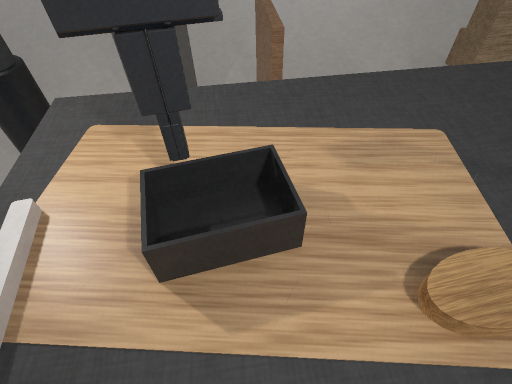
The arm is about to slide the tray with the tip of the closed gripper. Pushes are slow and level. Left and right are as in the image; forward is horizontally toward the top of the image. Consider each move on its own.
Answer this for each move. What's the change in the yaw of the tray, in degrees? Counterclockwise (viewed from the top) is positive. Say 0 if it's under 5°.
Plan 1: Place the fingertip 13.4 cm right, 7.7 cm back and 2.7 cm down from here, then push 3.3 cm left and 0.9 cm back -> -9
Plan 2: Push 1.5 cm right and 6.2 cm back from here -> 28
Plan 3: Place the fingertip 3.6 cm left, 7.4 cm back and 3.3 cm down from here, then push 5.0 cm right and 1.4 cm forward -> 0
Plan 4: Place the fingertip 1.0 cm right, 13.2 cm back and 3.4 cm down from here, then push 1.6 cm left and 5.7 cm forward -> -28
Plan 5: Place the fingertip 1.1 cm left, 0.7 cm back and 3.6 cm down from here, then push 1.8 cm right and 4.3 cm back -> 17
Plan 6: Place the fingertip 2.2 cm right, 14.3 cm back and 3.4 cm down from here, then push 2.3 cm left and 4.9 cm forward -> -17
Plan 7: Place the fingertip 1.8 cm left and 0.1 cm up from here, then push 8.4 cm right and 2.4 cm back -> -18
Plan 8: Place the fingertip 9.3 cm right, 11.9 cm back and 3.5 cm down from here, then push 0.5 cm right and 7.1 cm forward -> 31
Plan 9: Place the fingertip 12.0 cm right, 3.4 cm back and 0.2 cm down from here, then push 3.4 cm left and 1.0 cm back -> 0
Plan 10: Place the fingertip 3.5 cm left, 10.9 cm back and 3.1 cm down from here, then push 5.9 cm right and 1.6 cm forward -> 13
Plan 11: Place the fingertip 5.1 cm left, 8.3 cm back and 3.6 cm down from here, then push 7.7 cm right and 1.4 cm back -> 23
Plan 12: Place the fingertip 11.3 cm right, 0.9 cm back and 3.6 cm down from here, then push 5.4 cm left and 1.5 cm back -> 14
